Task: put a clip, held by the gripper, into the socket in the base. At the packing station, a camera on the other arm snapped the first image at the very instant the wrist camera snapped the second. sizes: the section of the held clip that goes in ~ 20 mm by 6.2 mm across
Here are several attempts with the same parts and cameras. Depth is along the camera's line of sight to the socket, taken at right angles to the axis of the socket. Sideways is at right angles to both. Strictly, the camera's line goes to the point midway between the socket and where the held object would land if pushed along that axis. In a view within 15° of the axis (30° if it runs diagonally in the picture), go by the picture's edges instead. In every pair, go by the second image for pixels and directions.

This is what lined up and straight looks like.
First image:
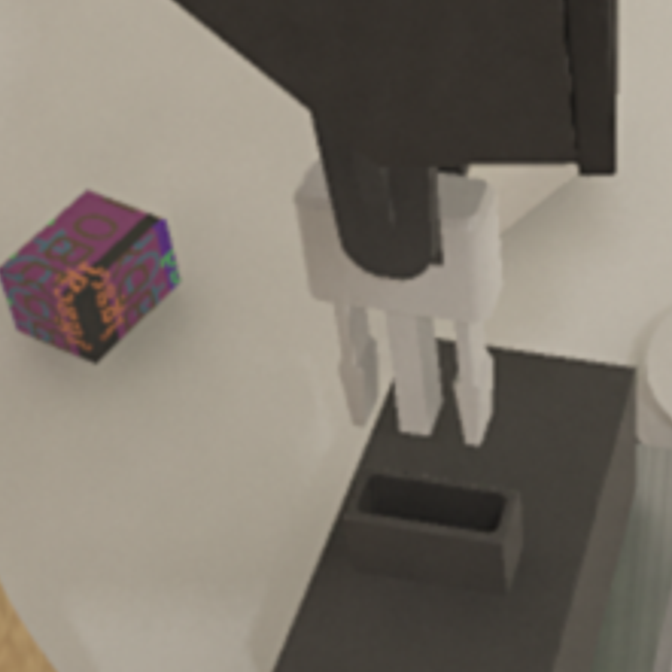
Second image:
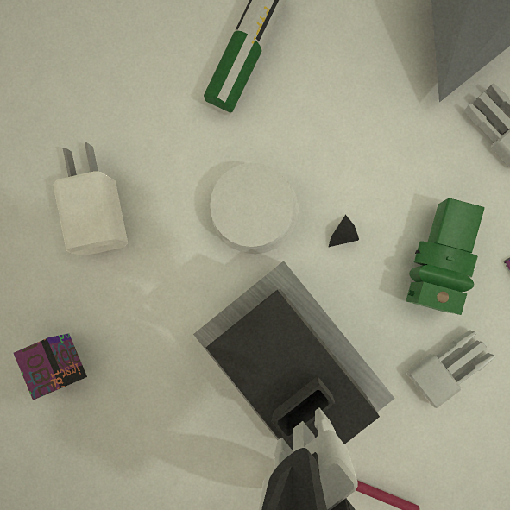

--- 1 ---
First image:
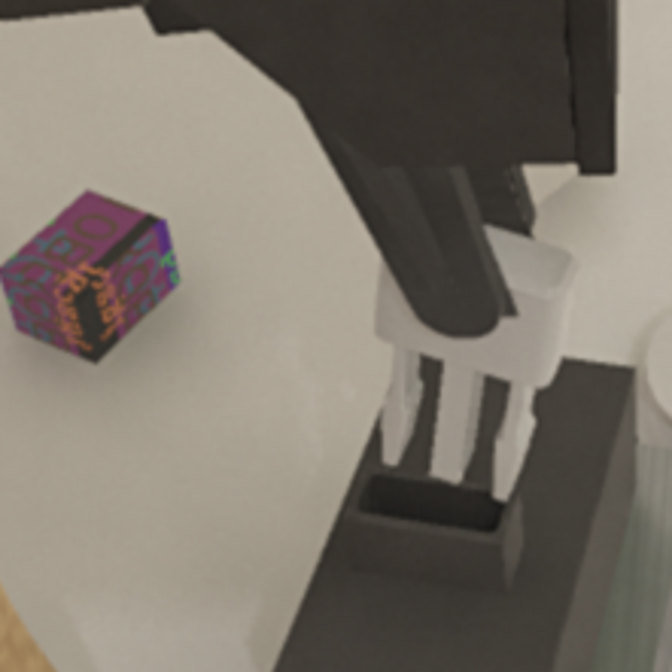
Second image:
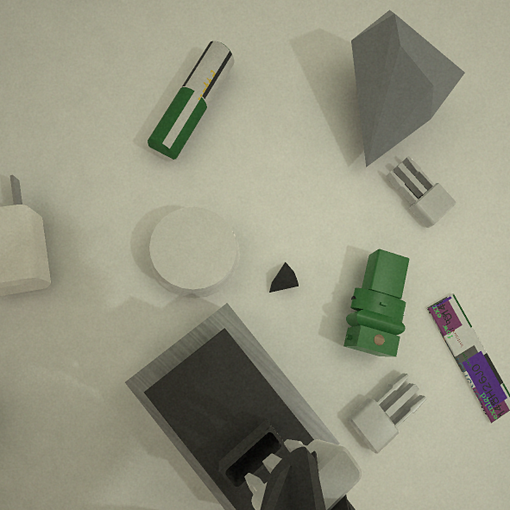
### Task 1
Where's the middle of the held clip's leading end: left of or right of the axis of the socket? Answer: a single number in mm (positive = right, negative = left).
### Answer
+5
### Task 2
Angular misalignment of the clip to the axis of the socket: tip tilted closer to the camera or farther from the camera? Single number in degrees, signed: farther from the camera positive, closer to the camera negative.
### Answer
+4
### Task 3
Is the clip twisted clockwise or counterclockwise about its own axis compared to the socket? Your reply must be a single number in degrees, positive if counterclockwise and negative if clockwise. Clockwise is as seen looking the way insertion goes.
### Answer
-4
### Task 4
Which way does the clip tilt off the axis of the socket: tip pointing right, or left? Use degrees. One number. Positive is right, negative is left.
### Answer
-8
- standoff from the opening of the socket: 12 mm

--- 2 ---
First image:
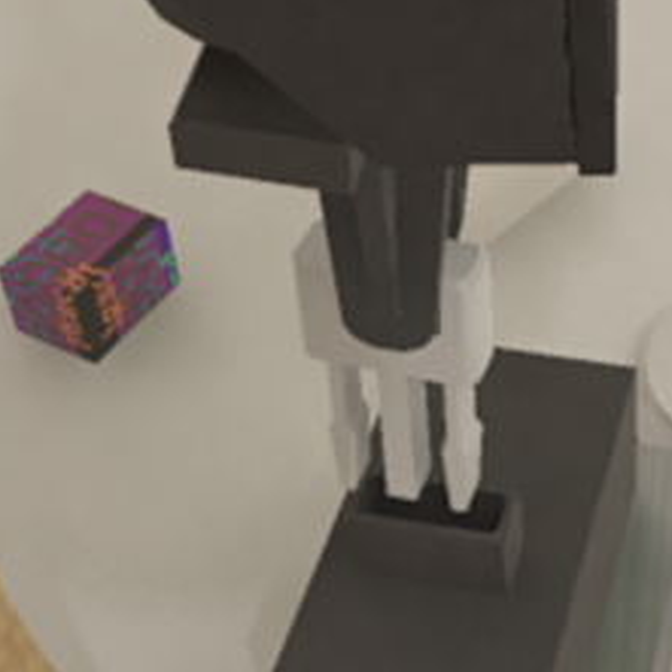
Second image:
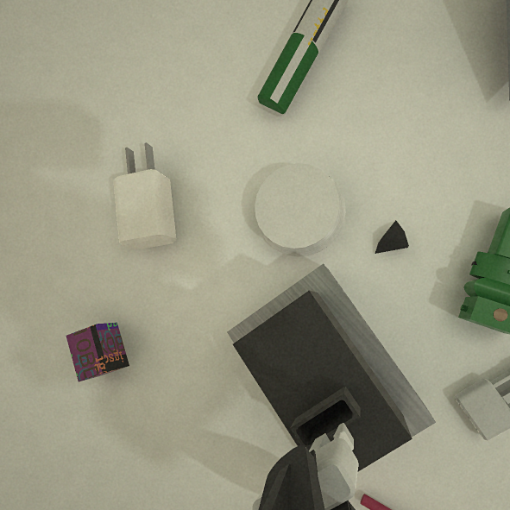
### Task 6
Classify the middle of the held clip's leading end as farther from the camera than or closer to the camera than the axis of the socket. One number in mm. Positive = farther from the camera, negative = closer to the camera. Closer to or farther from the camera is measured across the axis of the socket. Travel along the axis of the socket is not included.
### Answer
+4
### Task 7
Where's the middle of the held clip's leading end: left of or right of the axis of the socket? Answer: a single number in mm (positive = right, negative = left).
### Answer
+2
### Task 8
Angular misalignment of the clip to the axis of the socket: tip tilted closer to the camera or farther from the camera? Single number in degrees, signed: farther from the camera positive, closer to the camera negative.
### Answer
+3
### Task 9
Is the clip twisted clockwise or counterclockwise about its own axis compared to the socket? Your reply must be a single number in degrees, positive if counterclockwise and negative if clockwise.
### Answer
-2
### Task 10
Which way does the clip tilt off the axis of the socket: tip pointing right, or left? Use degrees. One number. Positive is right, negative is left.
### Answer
+3
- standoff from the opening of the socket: 9 mm

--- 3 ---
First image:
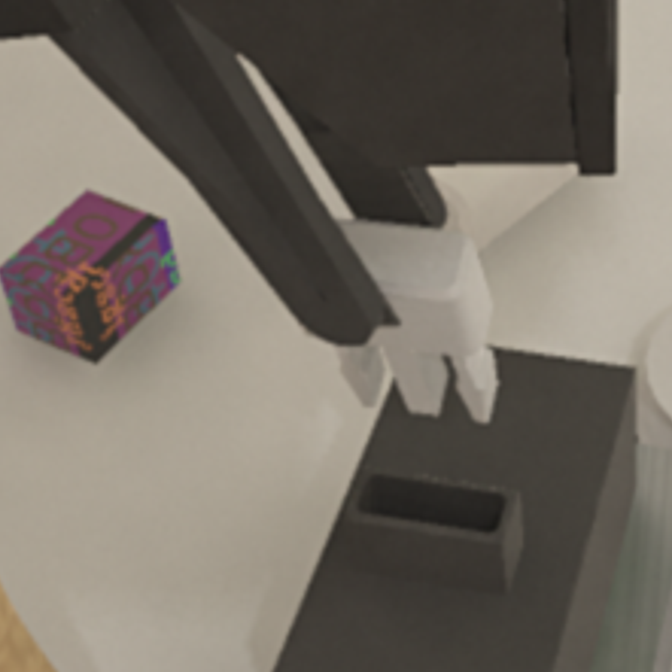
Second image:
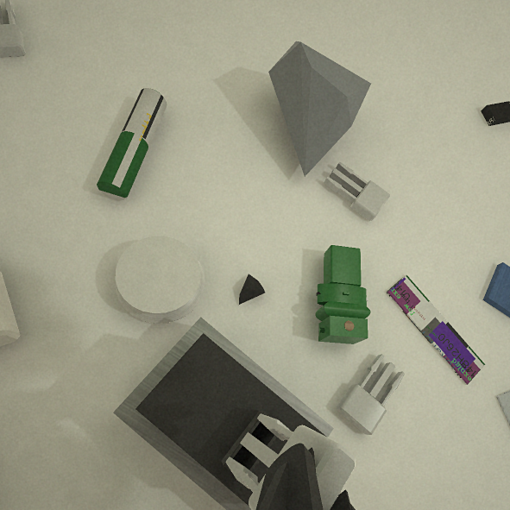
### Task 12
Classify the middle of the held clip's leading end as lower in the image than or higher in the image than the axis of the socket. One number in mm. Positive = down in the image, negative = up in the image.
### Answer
-3
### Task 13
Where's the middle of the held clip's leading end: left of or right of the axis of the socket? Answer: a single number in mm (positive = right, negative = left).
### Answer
-4
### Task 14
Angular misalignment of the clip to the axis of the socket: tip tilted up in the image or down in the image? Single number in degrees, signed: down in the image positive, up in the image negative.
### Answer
-11
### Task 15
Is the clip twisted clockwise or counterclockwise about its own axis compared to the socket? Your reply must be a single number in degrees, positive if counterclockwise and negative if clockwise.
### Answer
+1
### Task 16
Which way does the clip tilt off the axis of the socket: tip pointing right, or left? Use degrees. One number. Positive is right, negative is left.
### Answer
-15
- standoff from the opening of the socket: 18 mm

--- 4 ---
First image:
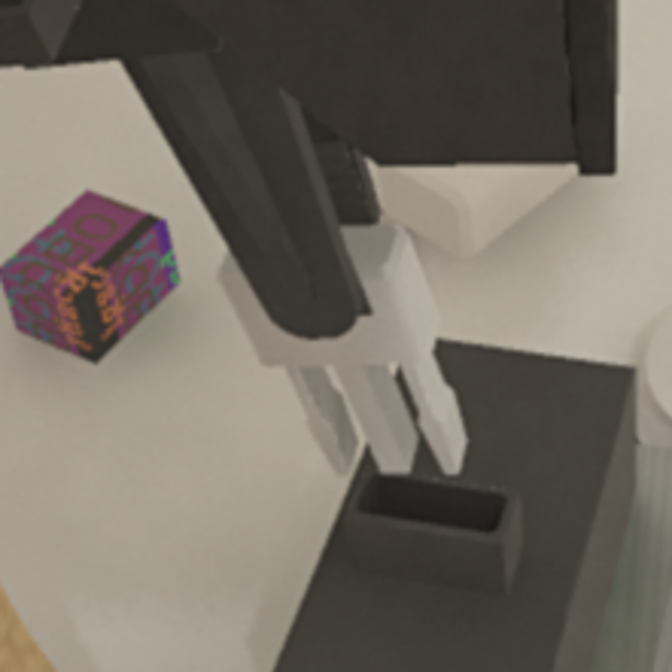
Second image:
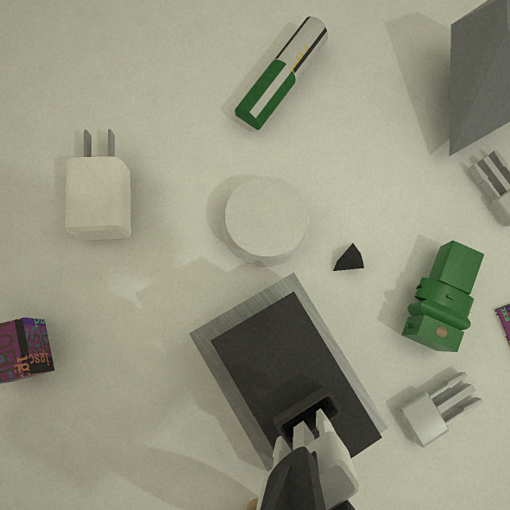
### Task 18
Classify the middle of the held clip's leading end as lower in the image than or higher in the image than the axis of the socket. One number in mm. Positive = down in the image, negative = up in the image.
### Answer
+2
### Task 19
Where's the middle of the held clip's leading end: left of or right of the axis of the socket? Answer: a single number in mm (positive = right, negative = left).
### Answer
-3
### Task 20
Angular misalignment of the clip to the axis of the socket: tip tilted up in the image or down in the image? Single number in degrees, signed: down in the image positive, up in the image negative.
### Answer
-8
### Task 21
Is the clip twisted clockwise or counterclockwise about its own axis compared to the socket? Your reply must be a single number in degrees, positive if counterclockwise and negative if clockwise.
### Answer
+4
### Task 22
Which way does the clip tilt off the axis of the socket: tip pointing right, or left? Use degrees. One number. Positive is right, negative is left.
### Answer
+7
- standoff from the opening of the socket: 9 mm
